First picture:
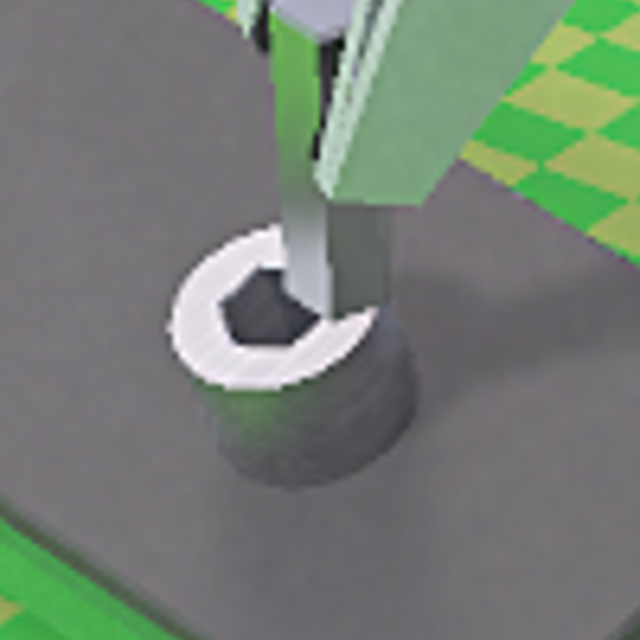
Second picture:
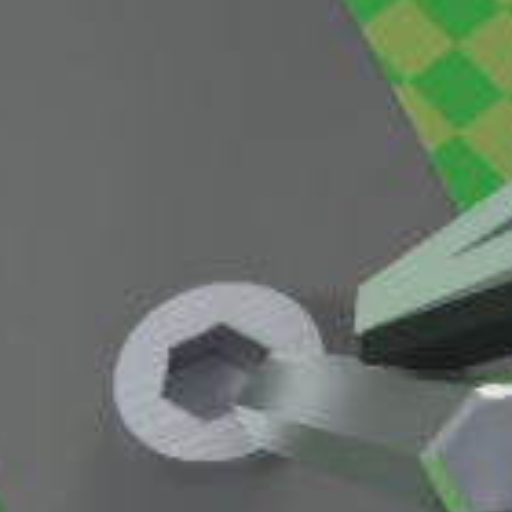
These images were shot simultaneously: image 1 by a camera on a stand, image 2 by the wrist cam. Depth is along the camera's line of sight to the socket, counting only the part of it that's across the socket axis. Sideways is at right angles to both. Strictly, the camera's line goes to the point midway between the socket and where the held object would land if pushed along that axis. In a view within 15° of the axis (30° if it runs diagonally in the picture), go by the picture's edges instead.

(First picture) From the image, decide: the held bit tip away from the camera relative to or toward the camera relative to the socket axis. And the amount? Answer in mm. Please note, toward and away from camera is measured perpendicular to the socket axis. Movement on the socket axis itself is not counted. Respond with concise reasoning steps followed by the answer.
The first picture: tip at (340, 276), socket at (275, 306)
The second picture: tip at (287, 400), socket at (215, 372)
Let g be the gap along the axis, d the offset away from the first picture's camera, and s the offset to the right in the first picture
s ≈ 4.8 mm
In the first picture it looks 0.2 mm out along the axis: 0.71 g + 0.7 d = 0.2
In the second picture it looks -1.0 mm out along the axis: 0.27 g + 0.93 d + 0.24 s = -1.0
Solving: g = 3.6 mm, d = -3.4 mm
Final answer: Toward, 3.4 mm

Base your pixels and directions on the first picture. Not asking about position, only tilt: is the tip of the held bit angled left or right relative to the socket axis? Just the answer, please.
Left

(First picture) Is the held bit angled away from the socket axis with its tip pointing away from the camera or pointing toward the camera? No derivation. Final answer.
Away
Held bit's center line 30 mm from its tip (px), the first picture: (329, 58)
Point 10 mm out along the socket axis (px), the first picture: (235, 208)
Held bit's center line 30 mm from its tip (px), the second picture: (441, 436)
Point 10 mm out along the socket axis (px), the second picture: (230, 336)
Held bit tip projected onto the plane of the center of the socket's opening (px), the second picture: (280, 411)
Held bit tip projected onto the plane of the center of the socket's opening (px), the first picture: (354, 312)
